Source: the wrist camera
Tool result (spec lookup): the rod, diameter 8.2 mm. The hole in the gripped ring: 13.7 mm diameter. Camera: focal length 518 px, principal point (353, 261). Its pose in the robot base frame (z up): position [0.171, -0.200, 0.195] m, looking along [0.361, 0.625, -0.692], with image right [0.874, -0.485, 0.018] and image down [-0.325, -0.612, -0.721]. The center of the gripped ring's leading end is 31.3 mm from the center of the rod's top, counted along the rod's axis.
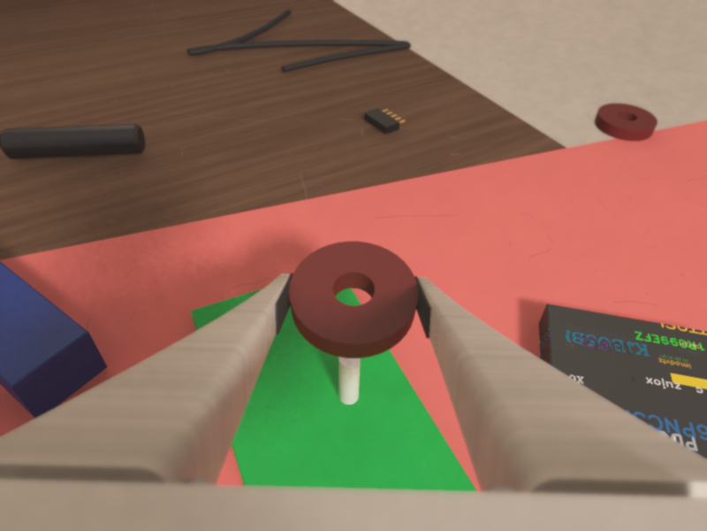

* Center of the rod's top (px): (349, 357)
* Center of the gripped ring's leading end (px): (353, 304)
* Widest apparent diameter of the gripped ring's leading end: 124 px
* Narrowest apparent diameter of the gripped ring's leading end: 101 px
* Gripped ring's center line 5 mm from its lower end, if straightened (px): (353, 294)
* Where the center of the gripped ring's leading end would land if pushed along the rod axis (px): (351, 359)
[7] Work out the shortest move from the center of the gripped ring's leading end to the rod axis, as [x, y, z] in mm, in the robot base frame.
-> [-0.5, 0.9, 0.0]
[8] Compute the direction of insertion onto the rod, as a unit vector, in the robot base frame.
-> [0.00, 0.00, -1.00]
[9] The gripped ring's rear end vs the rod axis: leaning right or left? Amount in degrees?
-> Right, 1°
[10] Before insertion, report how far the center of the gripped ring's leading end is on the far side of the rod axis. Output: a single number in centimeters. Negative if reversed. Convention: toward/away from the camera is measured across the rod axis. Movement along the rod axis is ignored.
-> -0.06
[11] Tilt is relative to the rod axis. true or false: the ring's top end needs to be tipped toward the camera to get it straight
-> false
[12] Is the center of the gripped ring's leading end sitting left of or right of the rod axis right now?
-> Right
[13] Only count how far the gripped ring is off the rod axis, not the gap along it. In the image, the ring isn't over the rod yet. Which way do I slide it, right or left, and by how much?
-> Left, 0.9 mm
